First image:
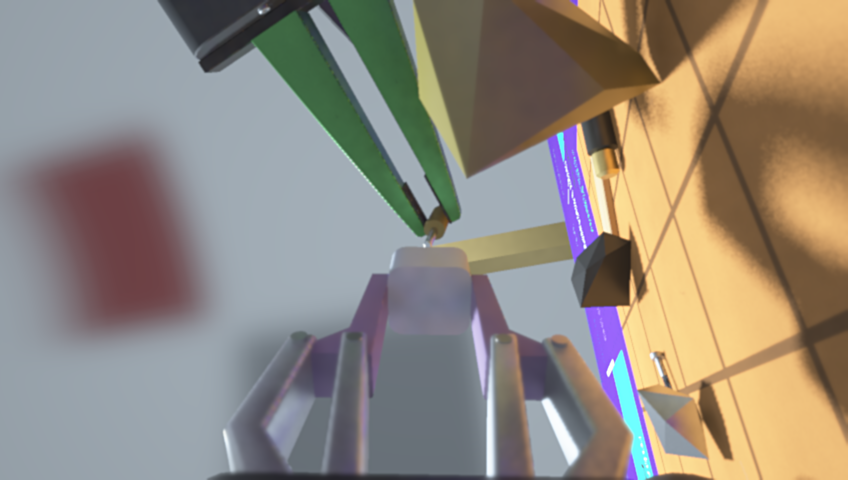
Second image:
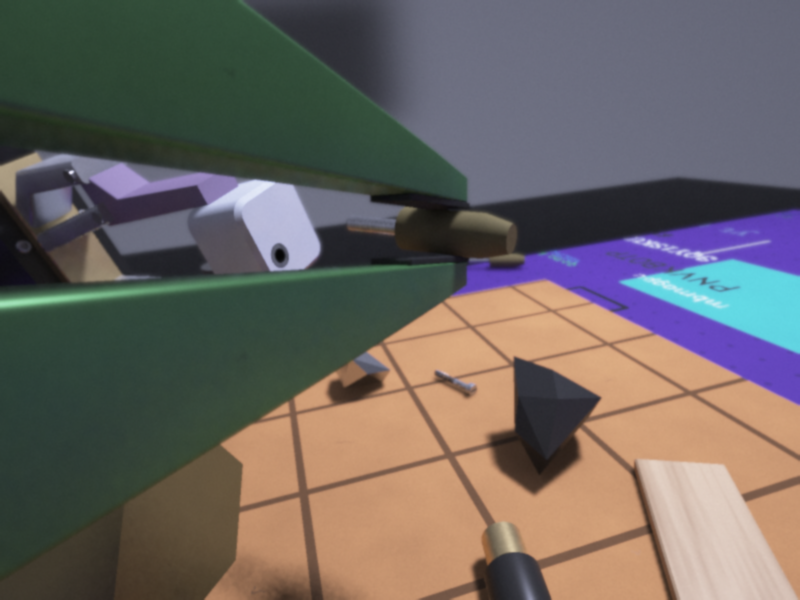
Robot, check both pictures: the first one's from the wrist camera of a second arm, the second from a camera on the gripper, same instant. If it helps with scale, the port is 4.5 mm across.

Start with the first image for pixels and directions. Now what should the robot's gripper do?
Tilt the held plug's tail end 11 deg to the left and 5 deg further from the camera, pivoting on its tip. Shift the held plug 6.1 mm to the right and 2.2 mm nearer to the camera. Then slide it straight in.

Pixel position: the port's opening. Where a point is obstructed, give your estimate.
[441, 263]

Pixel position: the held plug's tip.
[427, 245]

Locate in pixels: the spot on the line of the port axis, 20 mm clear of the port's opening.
[441, 246]

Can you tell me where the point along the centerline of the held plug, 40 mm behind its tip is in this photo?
[441, 214]

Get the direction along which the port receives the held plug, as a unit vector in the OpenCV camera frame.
[-0.01, 0.34, -0.94]

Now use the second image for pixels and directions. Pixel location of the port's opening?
[280, 255]

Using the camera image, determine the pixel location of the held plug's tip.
[349, 222]

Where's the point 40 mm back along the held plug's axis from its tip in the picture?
[486, 236]

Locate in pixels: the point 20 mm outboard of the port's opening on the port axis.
[331, 249]

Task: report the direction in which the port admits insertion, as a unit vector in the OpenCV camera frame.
[-0.86, 0.05, 0.51]

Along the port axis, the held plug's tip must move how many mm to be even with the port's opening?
27.8 mm

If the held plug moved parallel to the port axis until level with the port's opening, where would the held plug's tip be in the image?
[275, 234]

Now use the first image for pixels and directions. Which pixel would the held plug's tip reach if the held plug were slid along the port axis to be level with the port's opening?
[427, 268]
